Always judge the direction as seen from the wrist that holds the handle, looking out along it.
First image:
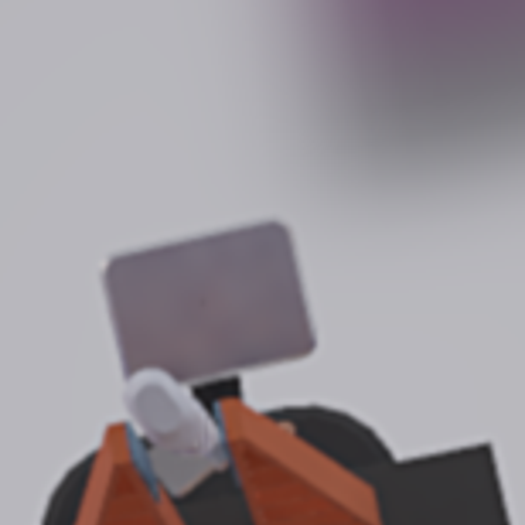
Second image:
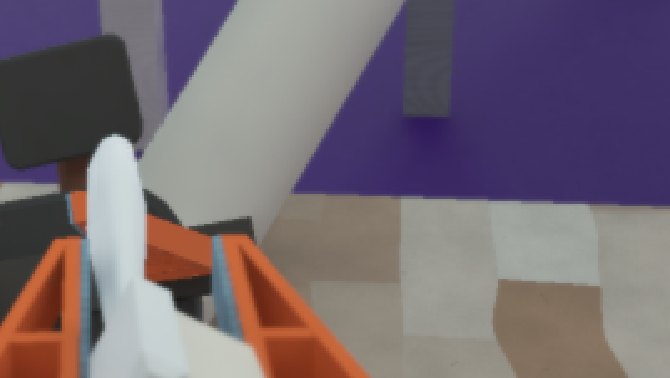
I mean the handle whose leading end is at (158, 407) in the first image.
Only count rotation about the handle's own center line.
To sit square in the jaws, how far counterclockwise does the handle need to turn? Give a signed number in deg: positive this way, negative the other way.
+28
